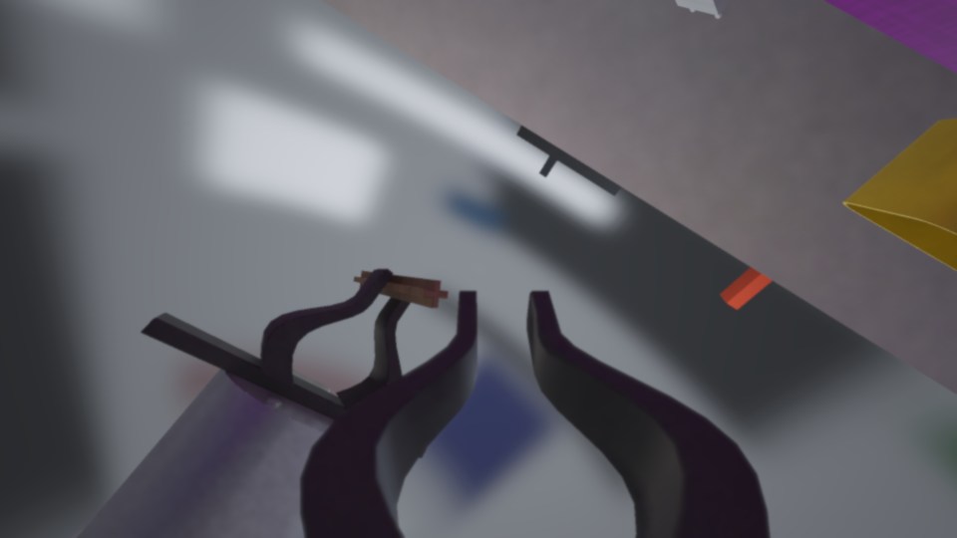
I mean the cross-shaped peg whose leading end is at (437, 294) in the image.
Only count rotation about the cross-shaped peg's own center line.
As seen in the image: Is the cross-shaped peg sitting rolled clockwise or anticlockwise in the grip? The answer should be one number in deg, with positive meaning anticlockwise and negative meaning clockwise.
+31
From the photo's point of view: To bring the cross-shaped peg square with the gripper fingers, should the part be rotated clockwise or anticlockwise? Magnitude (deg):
clockwise, 31°
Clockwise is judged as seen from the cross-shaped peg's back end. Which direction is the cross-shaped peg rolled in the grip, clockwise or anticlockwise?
clockwise
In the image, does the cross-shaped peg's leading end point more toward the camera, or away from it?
toward
